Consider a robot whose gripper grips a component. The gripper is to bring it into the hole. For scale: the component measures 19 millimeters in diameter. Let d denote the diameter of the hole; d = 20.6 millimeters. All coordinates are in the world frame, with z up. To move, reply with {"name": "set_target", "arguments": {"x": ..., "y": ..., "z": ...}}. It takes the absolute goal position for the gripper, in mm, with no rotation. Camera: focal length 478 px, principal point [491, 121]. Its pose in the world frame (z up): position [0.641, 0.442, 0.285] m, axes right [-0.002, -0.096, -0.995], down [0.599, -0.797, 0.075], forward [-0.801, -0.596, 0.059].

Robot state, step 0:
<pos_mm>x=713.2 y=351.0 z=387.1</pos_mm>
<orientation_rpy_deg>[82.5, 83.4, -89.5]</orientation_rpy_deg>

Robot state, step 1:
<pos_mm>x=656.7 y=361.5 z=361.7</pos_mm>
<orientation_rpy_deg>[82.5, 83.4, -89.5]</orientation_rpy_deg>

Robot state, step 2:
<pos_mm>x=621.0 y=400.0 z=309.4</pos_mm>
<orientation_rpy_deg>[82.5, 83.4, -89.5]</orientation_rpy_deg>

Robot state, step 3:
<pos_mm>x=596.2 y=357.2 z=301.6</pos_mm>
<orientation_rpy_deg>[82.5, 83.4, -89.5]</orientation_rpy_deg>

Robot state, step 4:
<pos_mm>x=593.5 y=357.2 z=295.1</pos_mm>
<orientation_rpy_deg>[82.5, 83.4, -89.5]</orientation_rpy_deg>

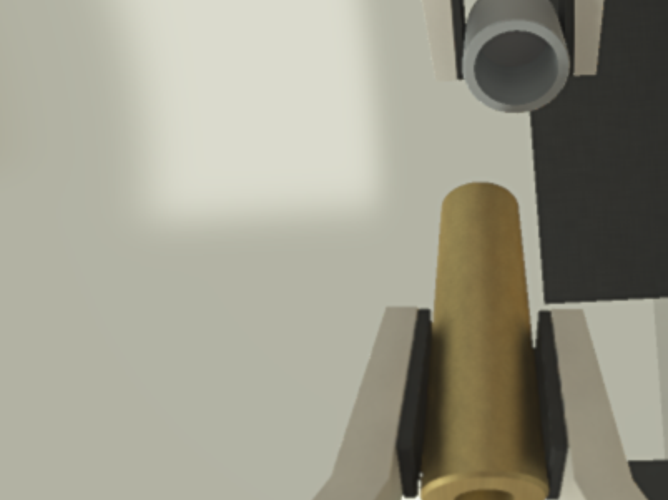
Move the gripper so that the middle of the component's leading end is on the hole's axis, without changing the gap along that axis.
{"name": "set_target", "arguments": {"x": 592.4, "y": 384.5, "z": 283.6}}
